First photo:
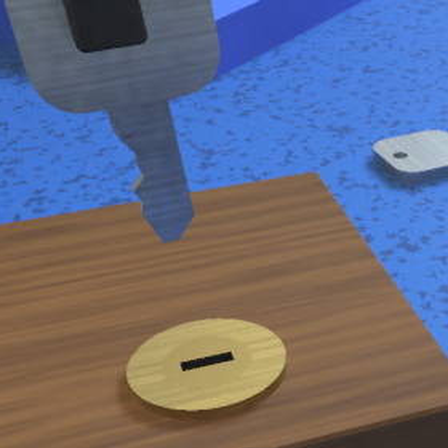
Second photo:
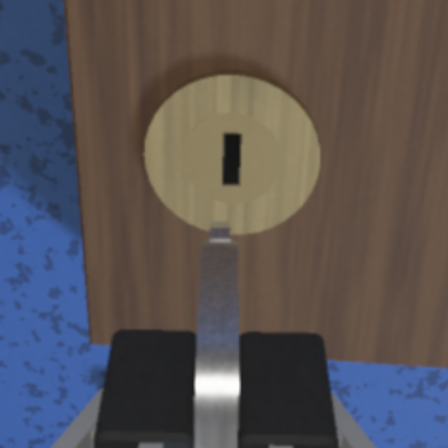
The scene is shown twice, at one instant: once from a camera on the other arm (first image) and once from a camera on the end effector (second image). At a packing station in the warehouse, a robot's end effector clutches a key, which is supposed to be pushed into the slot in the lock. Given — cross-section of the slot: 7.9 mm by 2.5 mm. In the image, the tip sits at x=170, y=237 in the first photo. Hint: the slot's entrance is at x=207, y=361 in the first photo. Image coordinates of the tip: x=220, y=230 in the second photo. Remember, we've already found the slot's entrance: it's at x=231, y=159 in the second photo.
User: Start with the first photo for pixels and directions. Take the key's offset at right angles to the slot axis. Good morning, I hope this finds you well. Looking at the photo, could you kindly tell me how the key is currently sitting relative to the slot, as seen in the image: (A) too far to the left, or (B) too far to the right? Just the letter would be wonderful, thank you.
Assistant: A

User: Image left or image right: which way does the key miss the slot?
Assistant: Image left

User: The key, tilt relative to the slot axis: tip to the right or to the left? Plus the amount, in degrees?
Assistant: 2° right

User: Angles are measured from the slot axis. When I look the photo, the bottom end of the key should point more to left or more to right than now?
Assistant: left

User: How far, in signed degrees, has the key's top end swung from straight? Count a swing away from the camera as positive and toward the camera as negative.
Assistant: +4°

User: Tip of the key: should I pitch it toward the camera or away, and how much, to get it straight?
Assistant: Away, 4°
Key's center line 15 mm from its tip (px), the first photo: x=143, y=131
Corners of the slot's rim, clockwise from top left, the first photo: x=179, y=362, x=231, y=351, x=234, y=360, x=182, y=371
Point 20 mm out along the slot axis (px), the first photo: x=184, y=245
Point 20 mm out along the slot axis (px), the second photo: x=220, y=235
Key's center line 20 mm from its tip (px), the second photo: x=218, y=328
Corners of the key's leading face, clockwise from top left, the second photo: x=210, y=221, x=229, y=221, x=229, y=238, x=210, y=238
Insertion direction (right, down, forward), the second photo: [0.09, -0.58, 0.81]
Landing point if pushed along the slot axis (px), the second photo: x=232, y=148
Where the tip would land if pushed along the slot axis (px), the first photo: x=196, y=363
